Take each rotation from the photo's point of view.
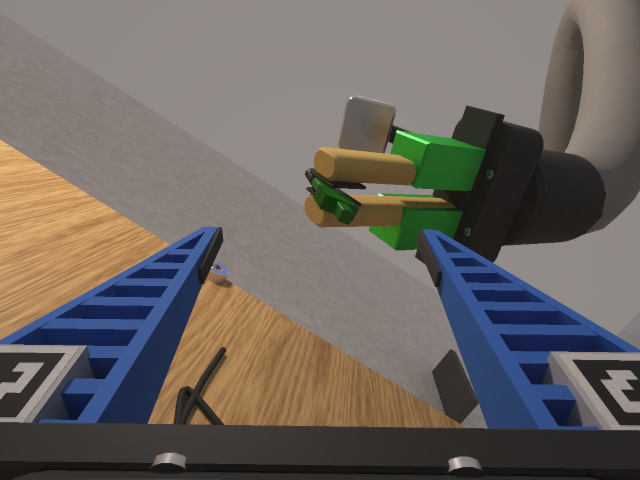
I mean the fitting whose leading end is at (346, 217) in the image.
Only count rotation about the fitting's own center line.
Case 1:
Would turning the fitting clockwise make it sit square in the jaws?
No
